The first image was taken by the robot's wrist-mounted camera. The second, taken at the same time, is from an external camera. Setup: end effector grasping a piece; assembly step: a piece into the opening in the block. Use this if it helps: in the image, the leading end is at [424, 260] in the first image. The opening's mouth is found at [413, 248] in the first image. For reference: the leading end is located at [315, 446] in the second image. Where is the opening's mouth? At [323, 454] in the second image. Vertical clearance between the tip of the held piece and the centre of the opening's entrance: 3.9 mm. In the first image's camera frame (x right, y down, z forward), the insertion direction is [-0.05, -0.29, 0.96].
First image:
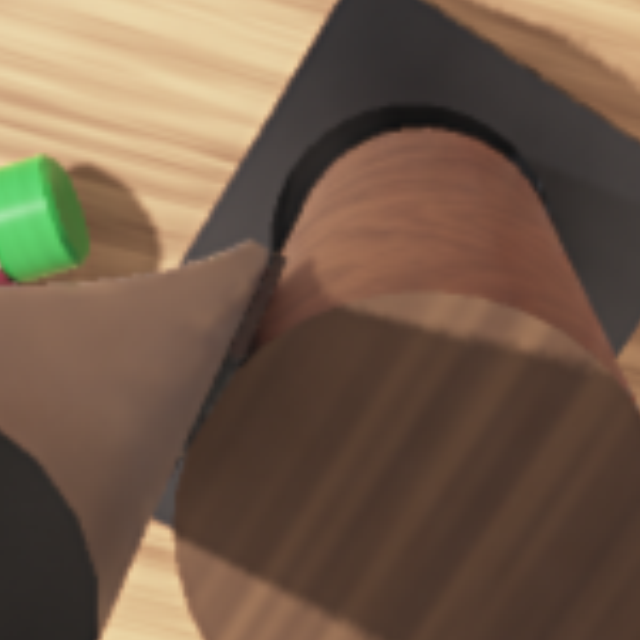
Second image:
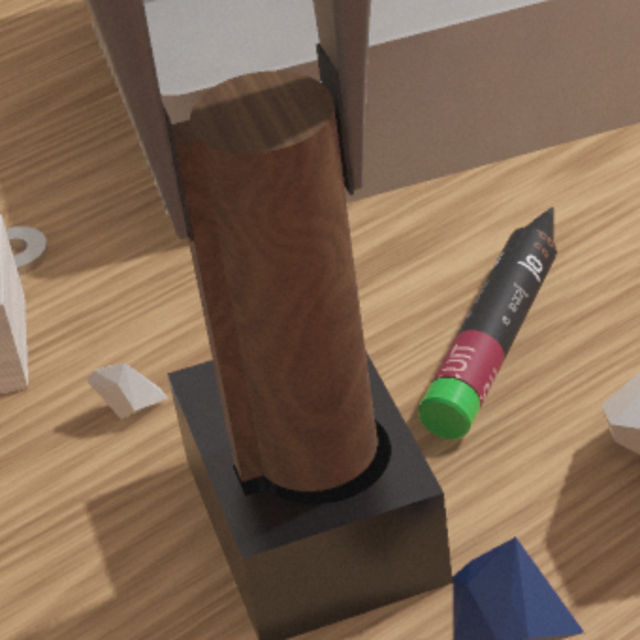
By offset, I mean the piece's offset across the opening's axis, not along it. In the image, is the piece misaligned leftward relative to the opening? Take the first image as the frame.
No
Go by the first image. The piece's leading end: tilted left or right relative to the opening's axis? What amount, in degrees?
0°
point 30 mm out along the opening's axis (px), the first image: [411, 290]
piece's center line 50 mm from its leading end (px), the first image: [424, 341]
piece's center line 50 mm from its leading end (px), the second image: [293, 309]
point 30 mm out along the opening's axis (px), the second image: [310, 375]
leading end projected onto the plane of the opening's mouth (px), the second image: [317, 456]
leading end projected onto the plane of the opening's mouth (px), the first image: [424, 255]
